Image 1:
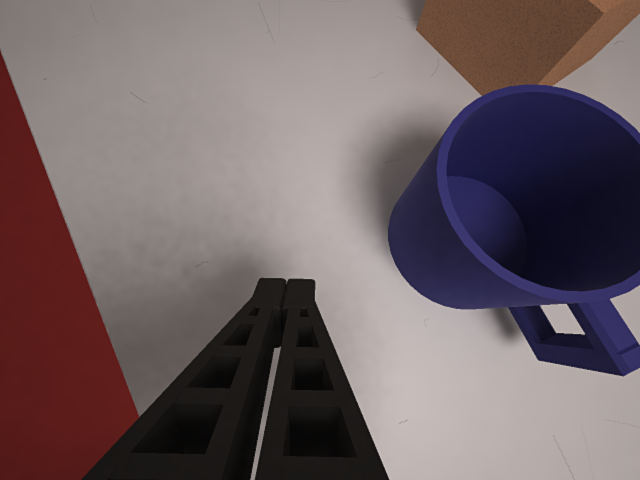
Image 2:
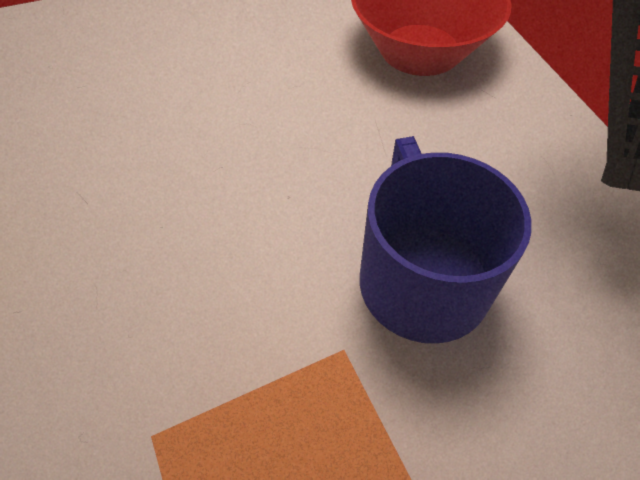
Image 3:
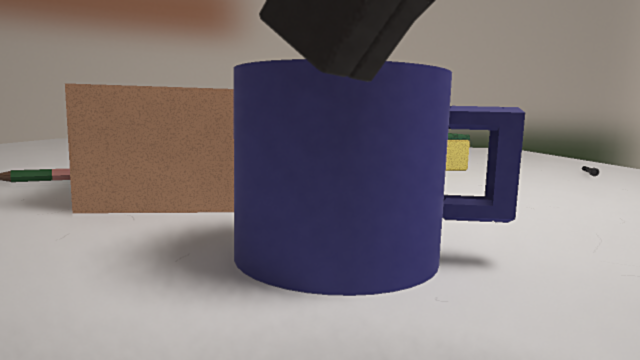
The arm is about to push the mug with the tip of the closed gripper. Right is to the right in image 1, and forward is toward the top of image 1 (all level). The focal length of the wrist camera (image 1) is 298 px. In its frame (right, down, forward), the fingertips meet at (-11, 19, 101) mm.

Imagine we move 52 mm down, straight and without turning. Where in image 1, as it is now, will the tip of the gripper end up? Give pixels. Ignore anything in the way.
(296, 304)

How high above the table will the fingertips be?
16 mm

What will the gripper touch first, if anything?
Nothing

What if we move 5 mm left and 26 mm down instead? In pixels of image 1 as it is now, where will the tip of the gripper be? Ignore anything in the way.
(280, 301)

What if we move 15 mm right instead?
(332, 297)

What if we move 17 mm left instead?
(237, 297)

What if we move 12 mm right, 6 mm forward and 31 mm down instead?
(321, 287)

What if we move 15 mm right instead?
(330, 297)

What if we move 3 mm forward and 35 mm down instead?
(294, 295)

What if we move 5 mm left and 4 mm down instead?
(273, 298)

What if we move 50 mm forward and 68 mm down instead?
(300, 221)
